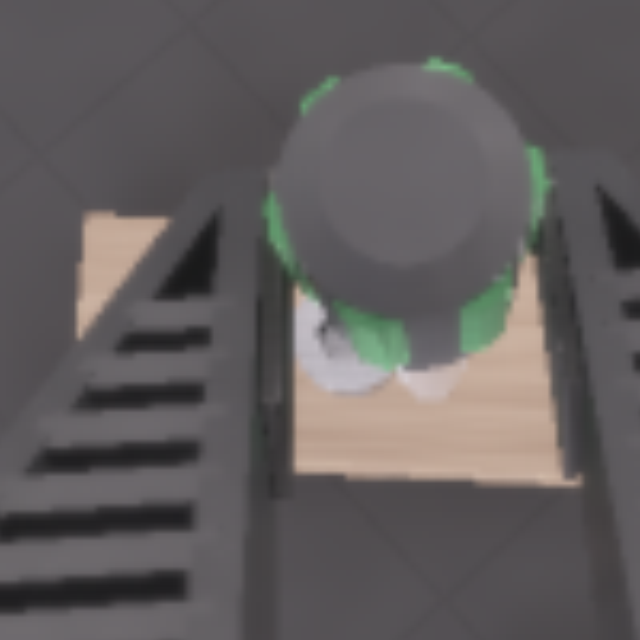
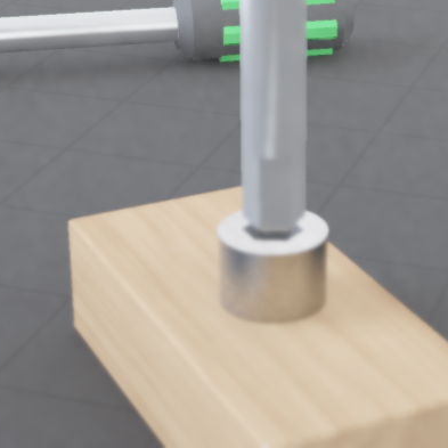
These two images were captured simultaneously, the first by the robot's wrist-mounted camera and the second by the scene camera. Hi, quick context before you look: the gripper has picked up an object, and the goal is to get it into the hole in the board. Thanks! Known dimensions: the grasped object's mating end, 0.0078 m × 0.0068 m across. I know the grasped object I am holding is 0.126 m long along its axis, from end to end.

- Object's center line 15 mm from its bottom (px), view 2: [273, 108]
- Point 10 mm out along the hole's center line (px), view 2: [272, 160]
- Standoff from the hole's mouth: 7 mm
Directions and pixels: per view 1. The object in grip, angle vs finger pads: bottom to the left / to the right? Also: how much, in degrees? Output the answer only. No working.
Right, 1°
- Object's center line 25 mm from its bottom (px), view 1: [428, 350]
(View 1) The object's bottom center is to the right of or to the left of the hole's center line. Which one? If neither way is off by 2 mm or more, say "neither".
Right
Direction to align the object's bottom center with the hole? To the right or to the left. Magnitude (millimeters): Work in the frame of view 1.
Left, 11 mm
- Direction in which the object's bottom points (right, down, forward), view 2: [0.00, 0.92, 0.40]
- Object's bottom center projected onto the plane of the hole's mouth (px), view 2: [274, 270]
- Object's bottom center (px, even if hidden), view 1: [431, 372]
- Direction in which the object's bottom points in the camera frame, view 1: [-0.04, 0.15, 0.99]
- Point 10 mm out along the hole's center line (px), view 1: [344, 324]
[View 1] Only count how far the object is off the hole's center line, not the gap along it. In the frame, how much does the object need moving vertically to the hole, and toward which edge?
6 mm, toward the top edge
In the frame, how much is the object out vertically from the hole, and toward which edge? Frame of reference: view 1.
6 mm, toward the bottom edge
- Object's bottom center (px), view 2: [273, 220]
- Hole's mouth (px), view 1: [348, 333]
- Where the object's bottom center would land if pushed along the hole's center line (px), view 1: [432, 377]
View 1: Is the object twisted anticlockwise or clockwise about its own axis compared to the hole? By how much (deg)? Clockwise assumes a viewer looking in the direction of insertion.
Anticlockwise, 7°
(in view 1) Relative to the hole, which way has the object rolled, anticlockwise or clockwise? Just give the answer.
Anticlockwise
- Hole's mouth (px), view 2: [272, 229]
